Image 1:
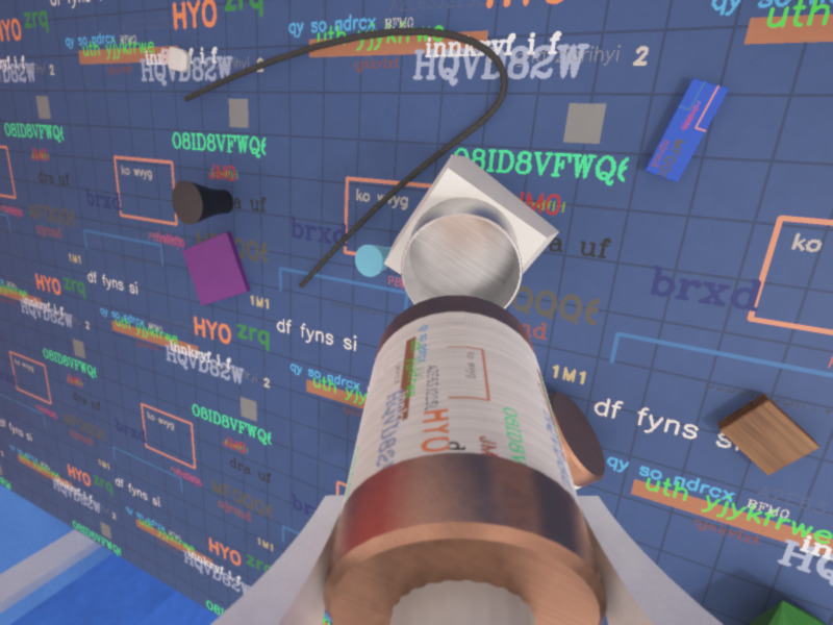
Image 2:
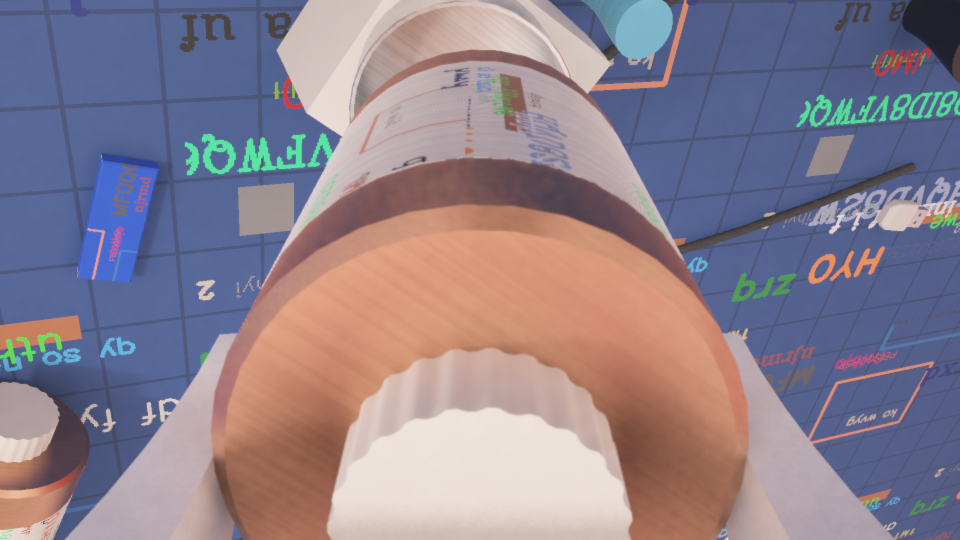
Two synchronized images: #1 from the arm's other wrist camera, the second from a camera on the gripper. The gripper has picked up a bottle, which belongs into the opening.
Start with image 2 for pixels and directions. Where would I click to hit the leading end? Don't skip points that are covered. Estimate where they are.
[480, 196]
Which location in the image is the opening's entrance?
[463, 117]
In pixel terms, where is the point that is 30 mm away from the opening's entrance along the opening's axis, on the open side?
[468, 149]
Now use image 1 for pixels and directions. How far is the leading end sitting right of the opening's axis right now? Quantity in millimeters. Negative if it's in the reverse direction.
+1
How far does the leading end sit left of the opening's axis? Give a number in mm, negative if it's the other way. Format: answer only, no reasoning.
-1
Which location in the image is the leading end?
[454, 361]
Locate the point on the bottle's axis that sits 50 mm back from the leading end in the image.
[457, 458]
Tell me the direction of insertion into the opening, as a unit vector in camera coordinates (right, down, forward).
[0.12, -0.47, 0.88]
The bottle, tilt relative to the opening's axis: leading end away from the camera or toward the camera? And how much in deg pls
toward, 1.8 deg
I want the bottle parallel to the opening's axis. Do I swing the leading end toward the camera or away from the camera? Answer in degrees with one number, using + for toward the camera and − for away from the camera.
-1.8
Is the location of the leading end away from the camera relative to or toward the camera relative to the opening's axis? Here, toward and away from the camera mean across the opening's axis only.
away
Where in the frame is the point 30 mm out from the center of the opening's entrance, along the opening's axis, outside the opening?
[458, 297]
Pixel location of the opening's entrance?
[460, 273]
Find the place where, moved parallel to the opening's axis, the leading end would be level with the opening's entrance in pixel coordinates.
[460, 281]
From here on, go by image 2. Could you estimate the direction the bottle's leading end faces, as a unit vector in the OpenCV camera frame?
[0.00, -0.40, 0.92]
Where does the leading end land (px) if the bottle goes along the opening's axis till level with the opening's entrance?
[463, 100]
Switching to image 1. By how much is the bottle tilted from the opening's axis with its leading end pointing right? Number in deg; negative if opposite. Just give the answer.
-3.7
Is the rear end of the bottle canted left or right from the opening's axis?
right
